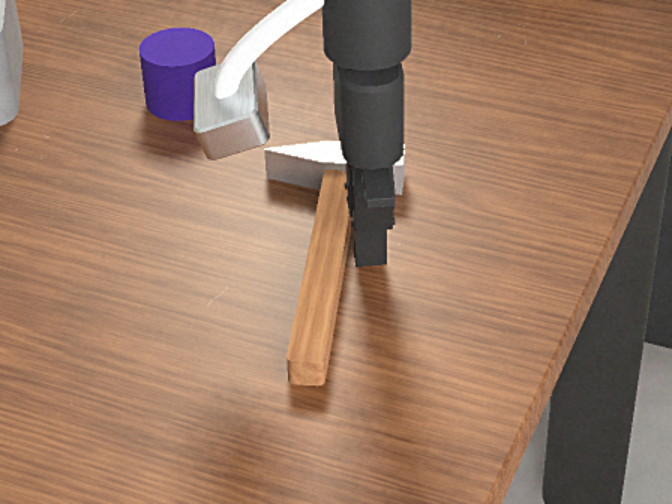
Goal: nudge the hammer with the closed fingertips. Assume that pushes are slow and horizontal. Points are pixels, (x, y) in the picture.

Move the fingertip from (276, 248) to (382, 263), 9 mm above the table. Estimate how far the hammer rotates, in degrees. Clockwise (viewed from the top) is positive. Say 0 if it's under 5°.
-32
